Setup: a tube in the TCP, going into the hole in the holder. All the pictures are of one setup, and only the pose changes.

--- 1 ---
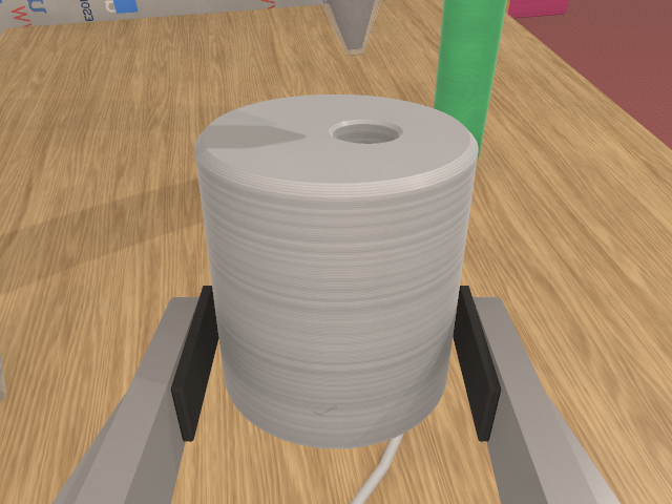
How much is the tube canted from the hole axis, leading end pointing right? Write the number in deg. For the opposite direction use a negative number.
4.9

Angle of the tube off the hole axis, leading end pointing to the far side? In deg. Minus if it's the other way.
-13.7

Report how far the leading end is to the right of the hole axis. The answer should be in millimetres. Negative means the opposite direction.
-2
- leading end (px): x=355, y=54
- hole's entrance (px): x=365, y=130
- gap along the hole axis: 11 mm

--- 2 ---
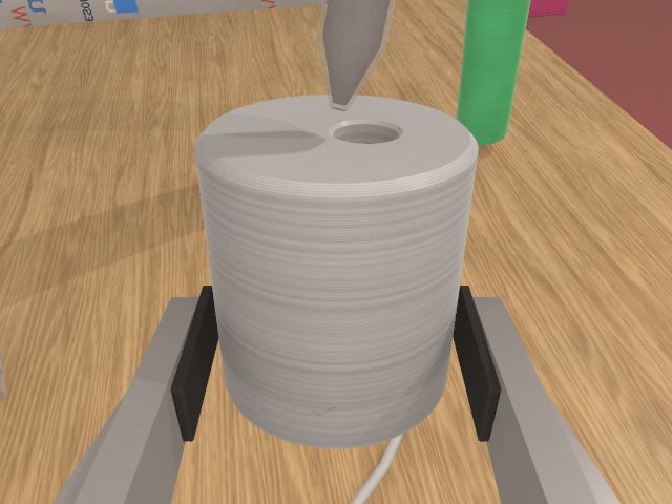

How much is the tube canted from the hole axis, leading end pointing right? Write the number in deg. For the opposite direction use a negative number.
-10.4

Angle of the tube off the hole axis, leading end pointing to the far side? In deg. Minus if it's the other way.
-9.1

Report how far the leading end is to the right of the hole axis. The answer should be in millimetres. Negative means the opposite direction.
-4
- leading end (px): x=338, y=109
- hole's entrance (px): x=365, y=130
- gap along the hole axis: 4 mm

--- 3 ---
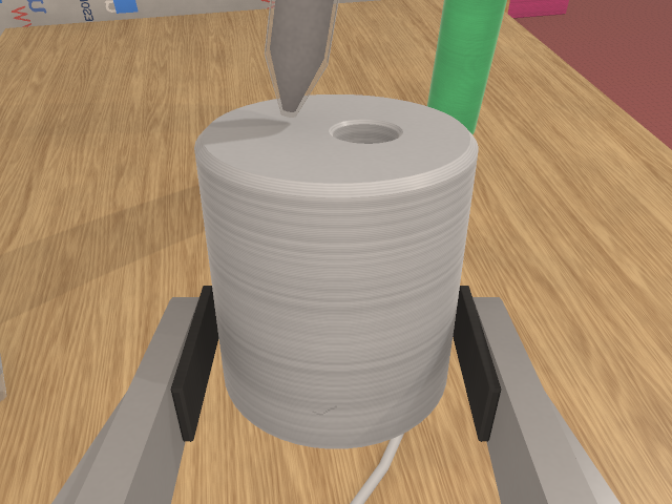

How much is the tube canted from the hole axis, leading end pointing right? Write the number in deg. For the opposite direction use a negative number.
-10.1

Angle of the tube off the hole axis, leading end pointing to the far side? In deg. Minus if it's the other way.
0.0

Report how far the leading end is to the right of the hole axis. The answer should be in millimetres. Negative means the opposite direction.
-12
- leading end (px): x=288, y=114
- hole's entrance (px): x=365, y=130
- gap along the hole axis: 1 mm

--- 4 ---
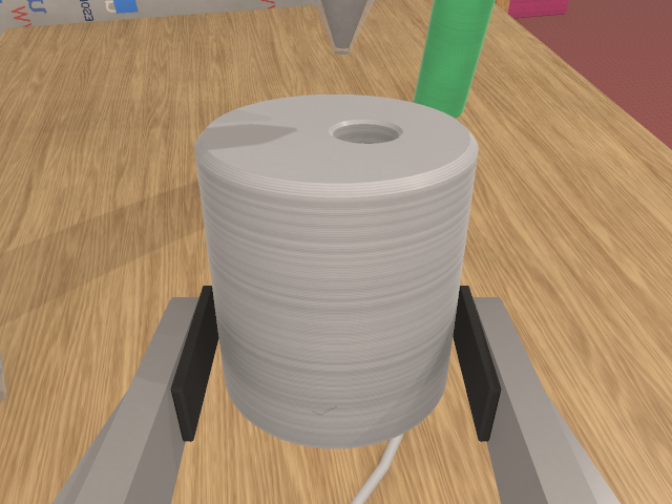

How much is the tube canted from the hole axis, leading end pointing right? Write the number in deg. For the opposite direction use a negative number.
-1.7

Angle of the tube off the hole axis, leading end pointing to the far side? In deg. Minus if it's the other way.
0.3

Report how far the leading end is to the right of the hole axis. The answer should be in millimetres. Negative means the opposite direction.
-4
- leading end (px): x=341, y=52
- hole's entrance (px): x=365, y=130
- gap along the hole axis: 11 mm

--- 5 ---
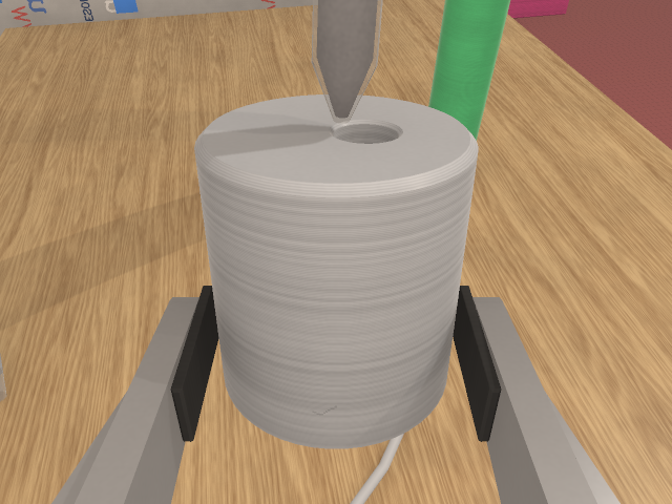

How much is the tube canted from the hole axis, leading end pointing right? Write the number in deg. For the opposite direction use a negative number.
-2.5

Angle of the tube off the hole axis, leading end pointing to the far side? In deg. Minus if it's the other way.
1.5

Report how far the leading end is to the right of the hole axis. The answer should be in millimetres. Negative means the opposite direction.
-4
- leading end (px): x=341, y=120
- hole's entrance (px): x=365, y=130
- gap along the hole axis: 1 mm

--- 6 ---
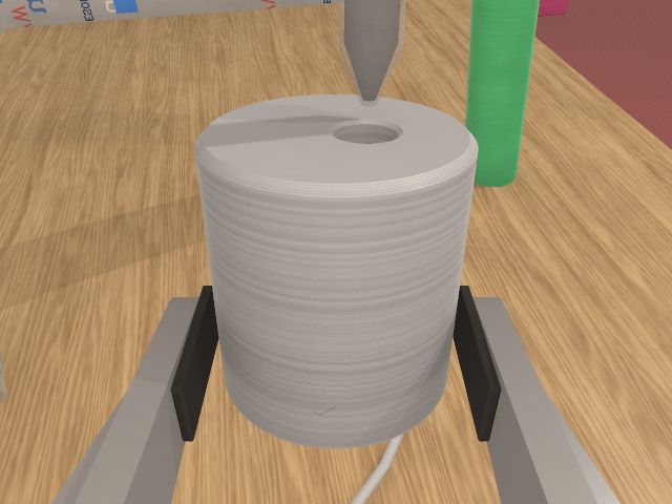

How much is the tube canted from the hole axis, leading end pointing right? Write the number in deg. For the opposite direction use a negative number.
0.0

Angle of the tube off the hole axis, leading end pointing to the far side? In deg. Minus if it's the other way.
0.0

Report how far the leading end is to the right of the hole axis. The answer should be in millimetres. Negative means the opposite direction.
0
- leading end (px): x=369, y=104
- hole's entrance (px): x=365, y=130
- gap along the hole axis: 3 mm

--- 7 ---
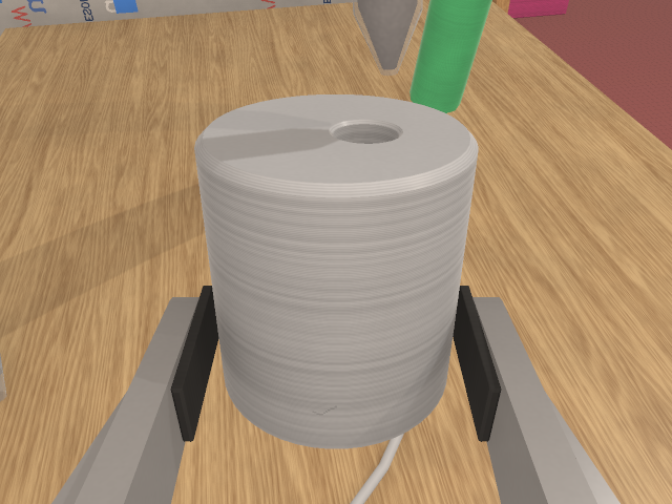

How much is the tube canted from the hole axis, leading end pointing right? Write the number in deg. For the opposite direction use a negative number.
4.4

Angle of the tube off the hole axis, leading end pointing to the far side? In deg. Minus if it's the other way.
3.9

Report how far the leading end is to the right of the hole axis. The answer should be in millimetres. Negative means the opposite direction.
3
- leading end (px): x=389, y=73
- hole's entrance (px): x=365, y=130
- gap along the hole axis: 9 mm

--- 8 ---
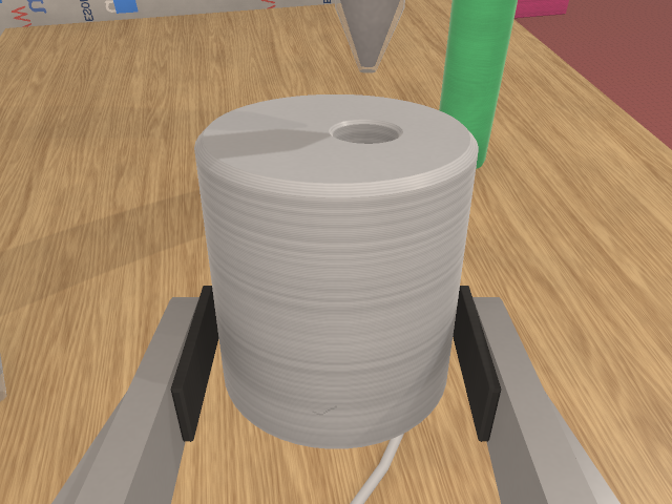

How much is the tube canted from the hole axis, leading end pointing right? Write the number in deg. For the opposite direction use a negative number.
0.0

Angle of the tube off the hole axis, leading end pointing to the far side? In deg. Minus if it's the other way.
0.0

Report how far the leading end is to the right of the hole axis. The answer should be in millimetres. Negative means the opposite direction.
0
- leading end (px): x=367, y=71
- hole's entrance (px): x=365, y=130
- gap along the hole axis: 9 mm
